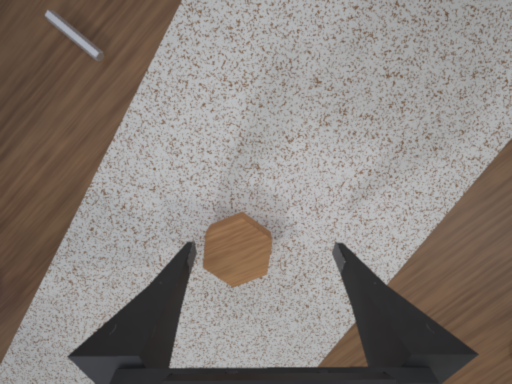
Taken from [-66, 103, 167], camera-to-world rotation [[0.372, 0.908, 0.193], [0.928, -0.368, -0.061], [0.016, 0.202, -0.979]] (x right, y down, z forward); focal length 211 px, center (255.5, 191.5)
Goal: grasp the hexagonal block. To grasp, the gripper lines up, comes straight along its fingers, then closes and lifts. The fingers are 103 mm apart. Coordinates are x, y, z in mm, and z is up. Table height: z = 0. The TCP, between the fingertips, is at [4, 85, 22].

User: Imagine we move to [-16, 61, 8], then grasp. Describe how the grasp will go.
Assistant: It's held firmly, and lifts cleanly.
